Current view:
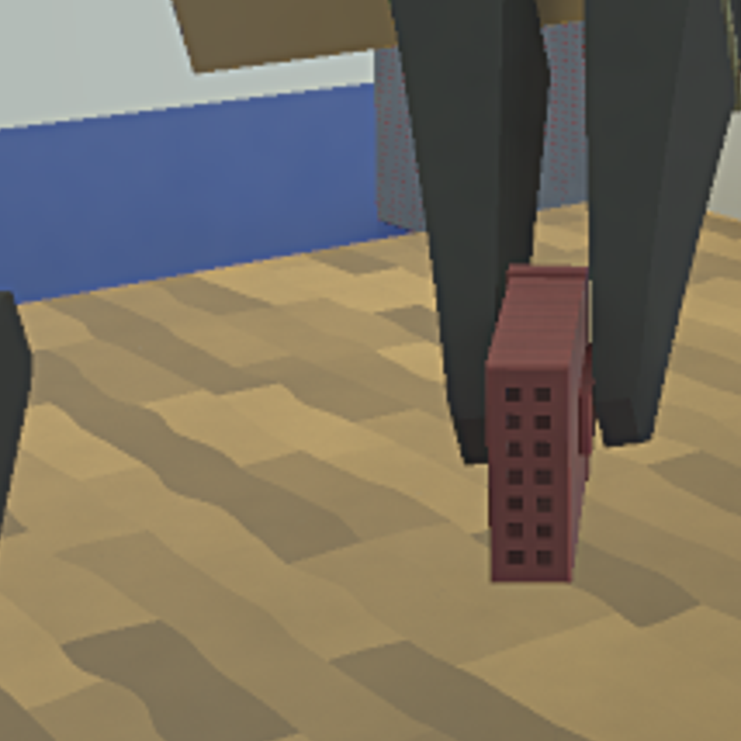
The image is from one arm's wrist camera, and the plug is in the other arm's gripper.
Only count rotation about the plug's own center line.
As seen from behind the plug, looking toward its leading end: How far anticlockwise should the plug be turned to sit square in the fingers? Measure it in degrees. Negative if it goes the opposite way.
-8
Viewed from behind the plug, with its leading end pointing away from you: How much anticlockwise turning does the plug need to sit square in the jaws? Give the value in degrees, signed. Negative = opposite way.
-8
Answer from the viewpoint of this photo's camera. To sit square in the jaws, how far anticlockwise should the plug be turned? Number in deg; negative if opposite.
8
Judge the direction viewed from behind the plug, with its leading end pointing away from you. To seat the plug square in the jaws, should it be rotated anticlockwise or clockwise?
clockwise
